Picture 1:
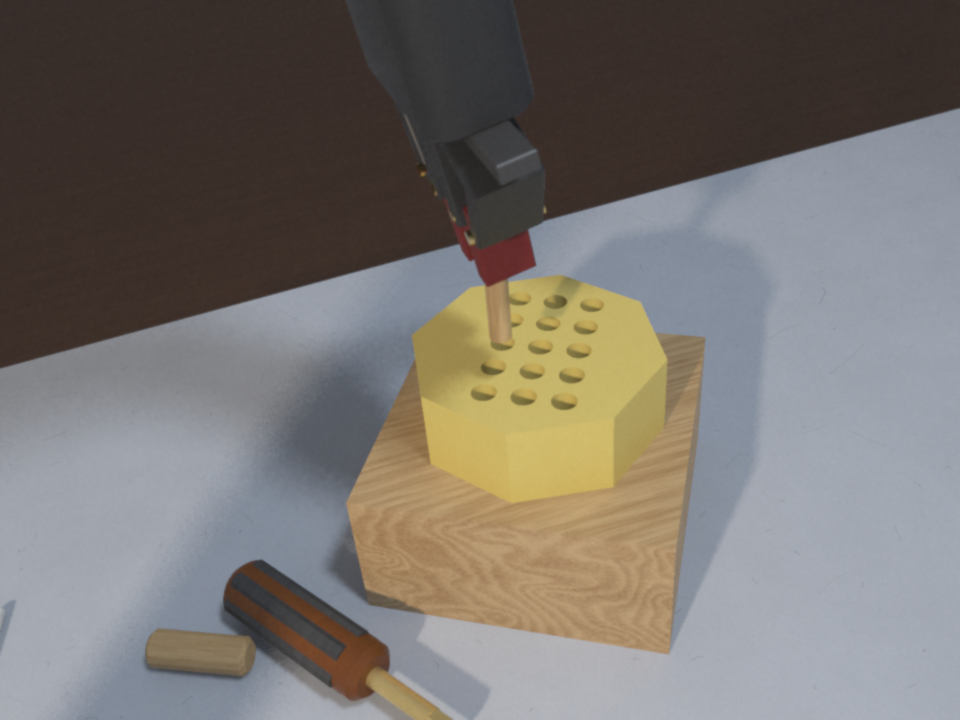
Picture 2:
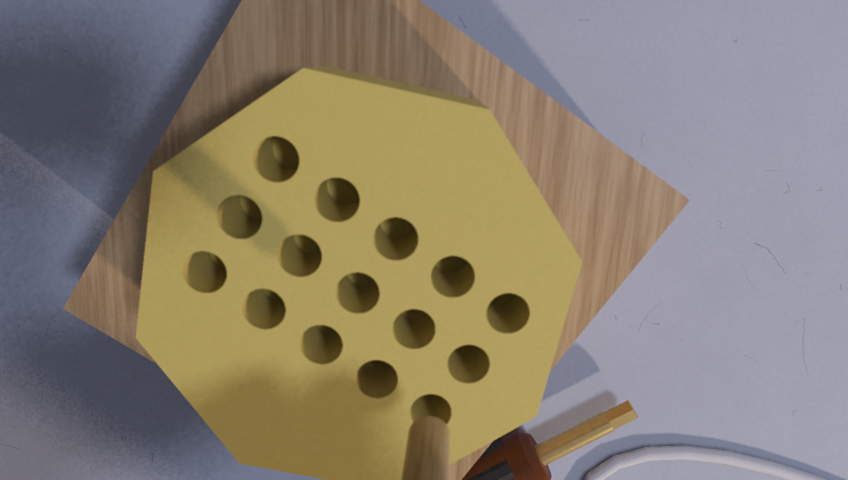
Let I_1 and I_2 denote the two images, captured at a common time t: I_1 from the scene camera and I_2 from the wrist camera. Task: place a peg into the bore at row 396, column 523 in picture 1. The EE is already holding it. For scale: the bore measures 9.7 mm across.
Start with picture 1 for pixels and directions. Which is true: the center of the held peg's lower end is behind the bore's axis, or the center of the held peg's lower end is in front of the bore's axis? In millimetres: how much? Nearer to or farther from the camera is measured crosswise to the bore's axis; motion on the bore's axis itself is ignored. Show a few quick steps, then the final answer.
Picture 1: tip at (500, 337), bore at (523, 396)
Picture 2: tip at (429, 433), bore at (468, 364)
Let g be the gap along the axis, d the offset away from picture 1's camera, and s the offset to the right in picture 1
s ≈ -6.6 mm
In picture 1 it looks 21.4 mm out along the axis: 0.76 g + 0.65 d + 0.01 s = 21.4
In picture 2 it looks -9.3 mm across the axis (right is positive): -0.89 d + 0.45 s = -9.3
Solving: g = 22.2 mm, d = 7.1 mm
Final answer: behind, 7.1 mm
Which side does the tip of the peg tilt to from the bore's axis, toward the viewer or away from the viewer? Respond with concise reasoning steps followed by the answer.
If it were straight, the peg would be seen about 53° from end-on
It's seen about 56° from end-on
Its back end leans 56 - 53 = 3° away from the viewer, so its tip points toward the viewer
Final answer: toward
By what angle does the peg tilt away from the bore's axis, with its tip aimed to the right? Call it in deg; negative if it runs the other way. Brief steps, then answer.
Tip at (500, 337)
20 mm back along its center line: (496, 289)
If it were straight, that would be at (497, 291)
The difference has a component of 0.2 px to the left
At about 2.92 px/mm, that's 0.2 / 2.92 = 0.1 mm
Its back end leans asin(0.1 / 20) = 0° that way
Final answer: 0
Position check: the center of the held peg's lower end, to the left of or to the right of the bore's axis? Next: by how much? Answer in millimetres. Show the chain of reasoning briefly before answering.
Tip at (500, 337), bore at (523, 396)
Gap along the axis ≈ 22.3 mm
Pushed straight in, it lands at (504, 385)
Its miss has a component of 18.1 px to the left
Scale that way ≈ 2.74 px/mm
Offset = 18.1 / 2.74 = 6.6 mm
Final answer: left, 6.6 mm
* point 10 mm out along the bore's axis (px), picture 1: (522, 375)
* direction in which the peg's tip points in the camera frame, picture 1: [0.08, 0.81, 0.58]
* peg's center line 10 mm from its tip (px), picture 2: (426, 463)
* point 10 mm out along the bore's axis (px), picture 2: (471, 385)
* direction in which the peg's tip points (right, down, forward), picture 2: [0.05, -0.26, 0.96]
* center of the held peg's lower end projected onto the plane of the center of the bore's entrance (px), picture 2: (429, 379)
